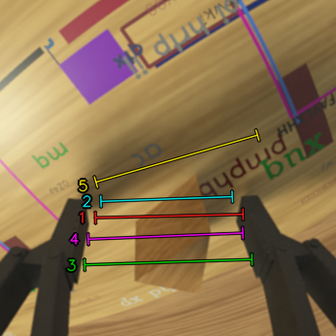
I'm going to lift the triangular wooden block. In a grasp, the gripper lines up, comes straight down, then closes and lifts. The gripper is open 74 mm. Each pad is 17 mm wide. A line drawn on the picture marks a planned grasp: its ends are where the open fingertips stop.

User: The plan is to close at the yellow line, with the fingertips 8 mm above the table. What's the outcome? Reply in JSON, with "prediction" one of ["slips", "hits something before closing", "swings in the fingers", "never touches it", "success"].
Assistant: {"prediction": "never touches it"}
